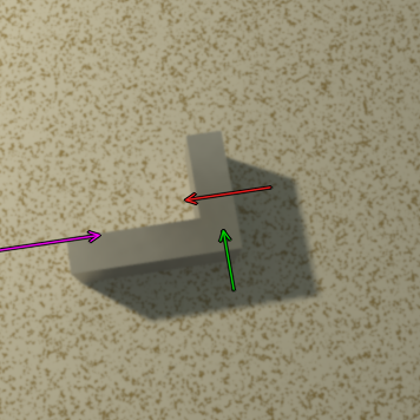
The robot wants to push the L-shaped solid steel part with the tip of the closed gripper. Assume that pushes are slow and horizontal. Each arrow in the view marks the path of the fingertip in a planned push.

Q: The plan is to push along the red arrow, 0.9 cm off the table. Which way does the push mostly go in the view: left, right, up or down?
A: left

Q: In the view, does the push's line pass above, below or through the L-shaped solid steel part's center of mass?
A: Above it

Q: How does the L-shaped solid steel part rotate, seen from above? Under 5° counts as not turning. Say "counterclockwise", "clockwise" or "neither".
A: counterclockwise
